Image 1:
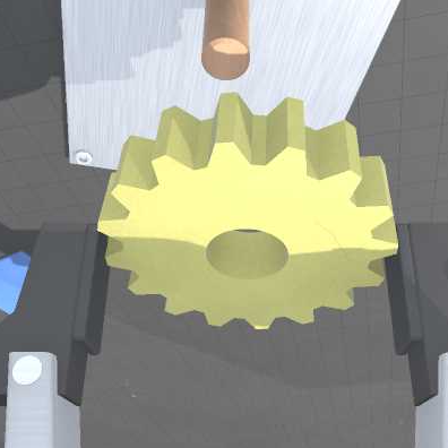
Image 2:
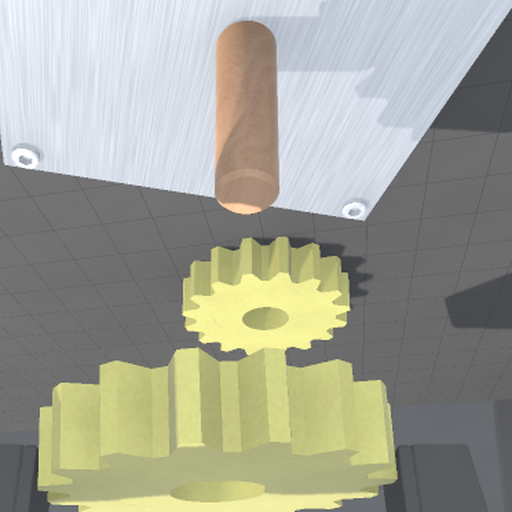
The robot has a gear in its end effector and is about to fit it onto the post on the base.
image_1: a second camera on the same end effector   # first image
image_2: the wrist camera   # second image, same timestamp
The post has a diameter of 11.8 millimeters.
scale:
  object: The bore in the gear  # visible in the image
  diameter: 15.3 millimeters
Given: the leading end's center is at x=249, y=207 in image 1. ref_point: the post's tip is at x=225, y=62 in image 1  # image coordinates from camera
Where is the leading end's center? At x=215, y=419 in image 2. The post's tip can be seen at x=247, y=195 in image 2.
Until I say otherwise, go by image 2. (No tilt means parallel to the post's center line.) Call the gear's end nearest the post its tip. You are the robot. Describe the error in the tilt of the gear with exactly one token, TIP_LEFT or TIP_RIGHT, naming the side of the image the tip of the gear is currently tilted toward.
TIP_LEFT

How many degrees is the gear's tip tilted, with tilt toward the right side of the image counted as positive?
-2°

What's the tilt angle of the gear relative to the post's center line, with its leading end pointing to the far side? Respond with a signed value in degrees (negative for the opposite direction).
-2

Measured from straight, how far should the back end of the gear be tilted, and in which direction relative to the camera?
2°, toward the camera

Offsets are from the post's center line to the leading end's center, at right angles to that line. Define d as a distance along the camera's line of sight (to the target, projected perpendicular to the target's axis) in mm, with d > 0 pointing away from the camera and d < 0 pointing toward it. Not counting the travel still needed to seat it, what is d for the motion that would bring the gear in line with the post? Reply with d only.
2.9

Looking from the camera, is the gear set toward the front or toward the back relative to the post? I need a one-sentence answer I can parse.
It is set toward the front.
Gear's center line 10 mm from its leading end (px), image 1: x=247, y=247
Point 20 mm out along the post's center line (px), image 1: x=223, y=116
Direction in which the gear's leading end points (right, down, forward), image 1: [0.04, -0.79, 0.61]
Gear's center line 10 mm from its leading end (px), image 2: x=217, y=480
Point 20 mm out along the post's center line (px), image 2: x=247, y=294
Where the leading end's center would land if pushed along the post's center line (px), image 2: x=216, y=185
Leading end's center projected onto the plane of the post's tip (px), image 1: x=248, y=71
